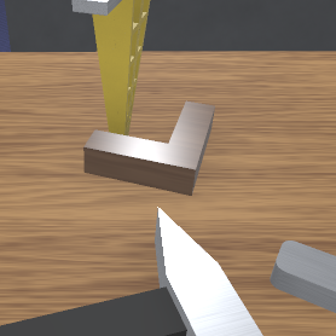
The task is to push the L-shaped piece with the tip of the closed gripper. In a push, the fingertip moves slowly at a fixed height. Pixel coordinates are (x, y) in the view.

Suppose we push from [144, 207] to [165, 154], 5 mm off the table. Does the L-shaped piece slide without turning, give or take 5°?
Yes.
